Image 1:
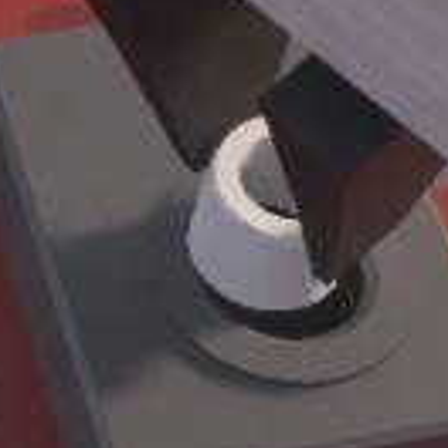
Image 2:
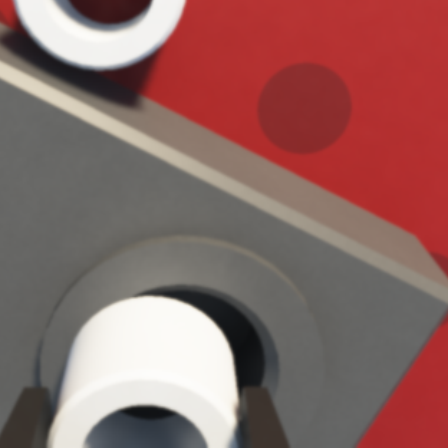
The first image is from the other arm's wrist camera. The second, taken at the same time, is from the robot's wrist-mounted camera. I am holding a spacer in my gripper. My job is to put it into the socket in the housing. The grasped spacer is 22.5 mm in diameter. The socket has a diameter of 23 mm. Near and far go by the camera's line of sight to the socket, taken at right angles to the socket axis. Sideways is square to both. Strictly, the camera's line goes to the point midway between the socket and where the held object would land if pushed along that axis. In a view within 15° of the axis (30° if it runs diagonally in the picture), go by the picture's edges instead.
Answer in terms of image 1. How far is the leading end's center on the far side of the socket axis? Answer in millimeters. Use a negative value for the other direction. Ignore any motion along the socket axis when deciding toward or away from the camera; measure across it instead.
2.1
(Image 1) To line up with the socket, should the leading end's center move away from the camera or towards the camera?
towards
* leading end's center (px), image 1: (266,245)
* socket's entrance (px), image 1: (287,265)
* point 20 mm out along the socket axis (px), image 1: (320,183)
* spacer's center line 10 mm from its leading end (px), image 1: (281,204)
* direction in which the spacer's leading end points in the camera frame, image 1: [-0.01, 0.50, 0.86]
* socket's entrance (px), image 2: (182,373)
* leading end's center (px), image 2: (150,372)
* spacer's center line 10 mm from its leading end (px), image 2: (147,421)
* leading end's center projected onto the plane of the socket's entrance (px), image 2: (150,371)
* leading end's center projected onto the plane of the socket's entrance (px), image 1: (266,245)
